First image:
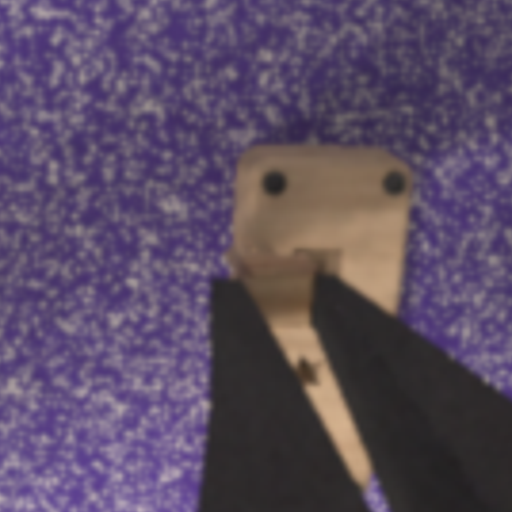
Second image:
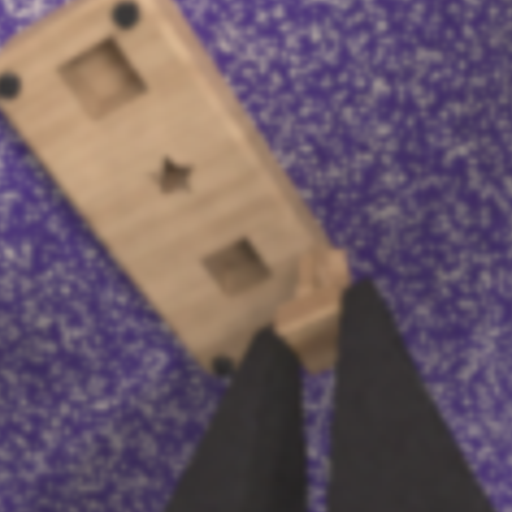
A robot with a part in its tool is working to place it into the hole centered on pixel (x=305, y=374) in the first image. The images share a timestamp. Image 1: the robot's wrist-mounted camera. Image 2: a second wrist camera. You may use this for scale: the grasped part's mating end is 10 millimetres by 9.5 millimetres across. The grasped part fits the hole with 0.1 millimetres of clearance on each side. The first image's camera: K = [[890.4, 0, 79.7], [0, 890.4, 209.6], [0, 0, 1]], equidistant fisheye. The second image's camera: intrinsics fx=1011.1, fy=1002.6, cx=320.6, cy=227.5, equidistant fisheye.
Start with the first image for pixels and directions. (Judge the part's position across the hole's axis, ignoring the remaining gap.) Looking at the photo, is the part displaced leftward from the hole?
Yes
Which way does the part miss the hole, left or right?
left
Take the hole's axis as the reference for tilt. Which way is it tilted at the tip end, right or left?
left
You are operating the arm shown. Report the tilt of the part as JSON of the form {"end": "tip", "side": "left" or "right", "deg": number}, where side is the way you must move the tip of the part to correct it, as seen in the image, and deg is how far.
{"end": "tip", "side": "right", "deg": 3}
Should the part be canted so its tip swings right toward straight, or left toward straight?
Right
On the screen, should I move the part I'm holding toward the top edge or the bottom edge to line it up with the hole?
bottom
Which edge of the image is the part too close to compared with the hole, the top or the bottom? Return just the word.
top
